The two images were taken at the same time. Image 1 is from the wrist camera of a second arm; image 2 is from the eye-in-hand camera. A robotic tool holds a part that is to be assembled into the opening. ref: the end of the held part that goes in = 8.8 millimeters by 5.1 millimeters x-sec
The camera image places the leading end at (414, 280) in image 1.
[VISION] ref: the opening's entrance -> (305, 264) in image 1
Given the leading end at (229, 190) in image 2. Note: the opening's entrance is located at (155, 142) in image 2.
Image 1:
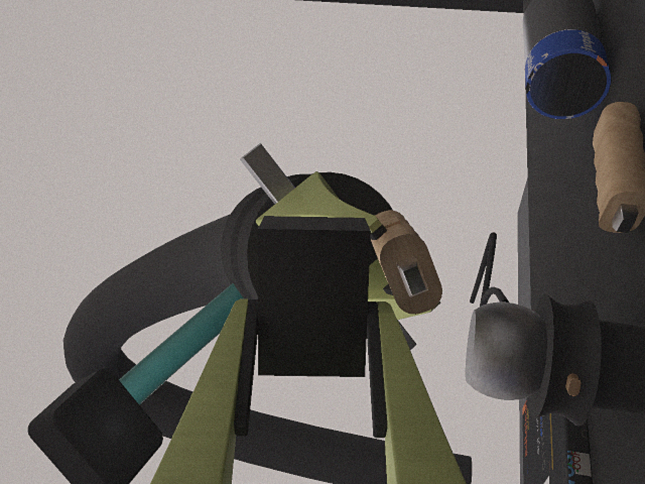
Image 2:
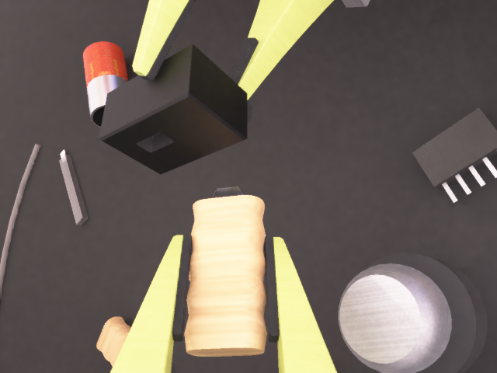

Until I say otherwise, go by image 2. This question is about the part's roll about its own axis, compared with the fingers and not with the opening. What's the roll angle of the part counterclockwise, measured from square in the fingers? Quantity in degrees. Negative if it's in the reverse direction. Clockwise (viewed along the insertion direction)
15
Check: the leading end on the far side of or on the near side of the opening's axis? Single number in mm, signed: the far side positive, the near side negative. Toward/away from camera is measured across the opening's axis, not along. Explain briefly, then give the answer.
Image 2: leading end at (229, 190), opening at (155, 142)
Image 1: leading end at (414, 280), opening at (305, 264)
Let g be the gap along the axis, d the offset away from image 2's camera, and s the offset to the right in image 2
s ≈ 21.6 mm
In image 2 it looks 11.1 mm out along the axis: 0.83 g + 0.55 d - 0.06 s = 11.1
In image 1 it looks 26.7 mm across the axis (right is positive): 0.68 d + 0.73 s = 26.7
Solving: g = 4.3 mm, d = 16.1 mm
Final answer: 16.1
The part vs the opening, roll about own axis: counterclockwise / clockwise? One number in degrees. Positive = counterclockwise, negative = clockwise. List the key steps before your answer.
Across its leading end, its midline runs from (218, 191) to (239, 189)
Matched to the opening, that would run from (220, 193) to (237, 187)
So it's rolled about 23° clockwise
Final answer: -23
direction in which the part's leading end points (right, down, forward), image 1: [0.01, 0.21, -0.98]
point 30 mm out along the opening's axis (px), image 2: (142, 248)
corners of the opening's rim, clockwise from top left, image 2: (135, 143), (159, 131), (174, 141), (150, 152)
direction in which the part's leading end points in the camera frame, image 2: [0.00, -0.88, 0.48]
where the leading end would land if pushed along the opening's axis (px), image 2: (229, 178)
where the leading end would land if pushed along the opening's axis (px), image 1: (417, 285)
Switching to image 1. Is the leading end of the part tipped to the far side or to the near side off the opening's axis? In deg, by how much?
0°
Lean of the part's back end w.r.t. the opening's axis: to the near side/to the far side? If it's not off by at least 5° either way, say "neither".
neither
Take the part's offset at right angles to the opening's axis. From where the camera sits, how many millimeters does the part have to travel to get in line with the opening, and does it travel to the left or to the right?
24.1 mm, to the left
